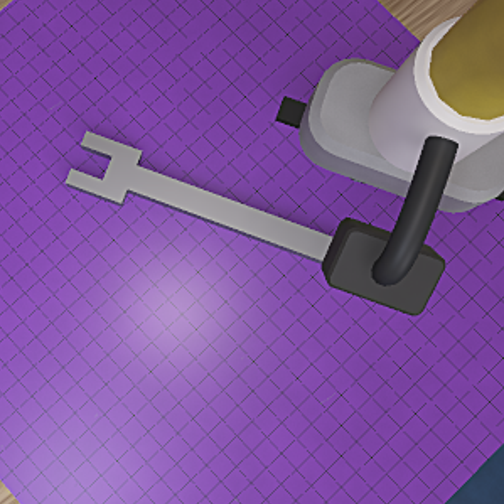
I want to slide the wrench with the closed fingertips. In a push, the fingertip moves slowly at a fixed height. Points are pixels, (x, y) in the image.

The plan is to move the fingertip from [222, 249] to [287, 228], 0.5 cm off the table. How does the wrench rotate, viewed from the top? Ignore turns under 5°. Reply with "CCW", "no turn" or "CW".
CCW

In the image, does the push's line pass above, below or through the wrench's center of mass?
Below it

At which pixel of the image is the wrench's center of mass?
[209, 207]

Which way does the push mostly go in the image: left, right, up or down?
right
